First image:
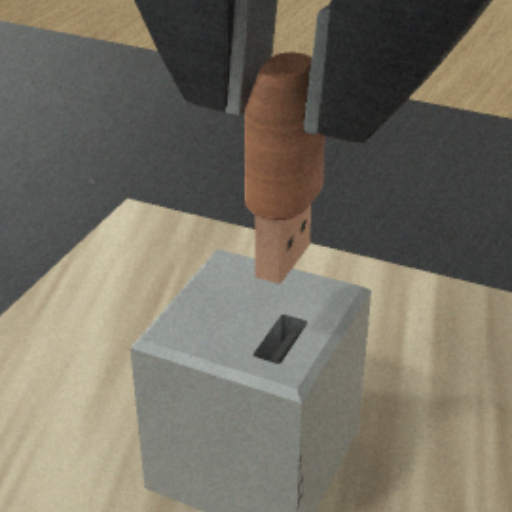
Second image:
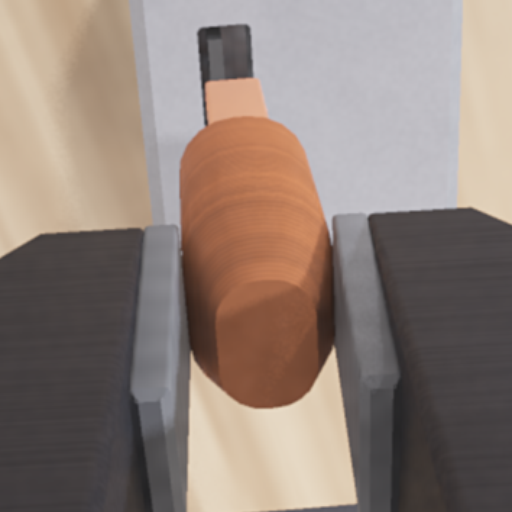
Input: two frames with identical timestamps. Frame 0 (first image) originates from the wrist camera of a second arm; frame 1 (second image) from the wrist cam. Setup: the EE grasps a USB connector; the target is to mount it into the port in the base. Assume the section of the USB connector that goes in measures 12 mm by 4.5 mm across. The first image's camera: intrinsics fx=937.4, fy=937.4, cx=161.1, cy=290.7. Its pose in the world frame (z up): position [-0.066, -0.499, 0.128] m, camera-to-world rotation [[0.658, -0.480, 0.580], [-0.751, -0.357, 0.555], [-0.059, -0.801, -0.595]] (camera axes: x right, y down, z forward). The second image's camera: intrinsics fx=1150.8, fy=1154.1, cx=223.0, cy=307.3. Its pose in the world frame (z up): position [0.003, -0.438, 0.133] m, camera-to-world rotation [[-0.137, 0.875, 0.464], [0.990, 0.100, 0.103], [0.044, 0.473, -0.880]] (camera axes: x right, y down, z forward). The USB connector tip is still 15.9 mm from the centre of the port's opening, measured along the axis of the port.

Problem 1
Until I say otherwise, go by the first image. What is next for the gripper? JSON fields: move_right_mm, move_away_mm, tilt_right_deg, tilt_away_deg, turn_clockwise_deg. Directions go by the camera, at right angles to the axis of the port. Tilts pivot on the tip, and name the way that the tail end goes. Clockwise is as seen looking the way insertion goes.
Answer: {"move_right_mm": 0.0, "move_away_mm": 0.0, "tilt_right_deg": 0, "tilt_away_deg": 0, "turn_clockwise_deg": 0}
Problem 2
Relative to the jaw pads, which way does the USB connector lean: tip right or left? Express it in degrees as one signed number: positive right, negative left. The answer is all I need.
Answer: +3
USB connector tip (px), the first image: (282, 261)
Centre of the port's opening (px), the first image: (281, 338)
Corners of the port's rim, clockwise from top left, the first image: (282, 313), (309, 321), (279, 364), (251, 356)
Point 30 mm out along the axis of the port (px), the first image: (284, 184)
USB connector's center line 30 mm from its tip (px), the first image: (286, 86)
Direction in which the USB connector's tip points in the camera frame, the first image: [0.06, 0.80, 0.60]
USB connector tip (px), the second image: (236, 148)
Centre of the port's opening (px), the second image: (228, 90)
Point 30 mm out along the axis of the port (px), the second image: (247, 215)
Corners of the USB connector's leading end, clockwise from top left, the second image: (204, 81), (259, 76), (267, 211), (215, 215)
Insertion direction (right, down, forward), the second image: [-0.04, -0.47, 0.88]
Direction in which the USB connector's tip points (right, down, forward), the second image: [-0.04, -0.47, 0.88]
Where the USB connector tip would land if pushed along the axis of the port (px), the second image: (227, 89)
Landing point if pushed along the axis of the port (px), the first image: (281, 338)
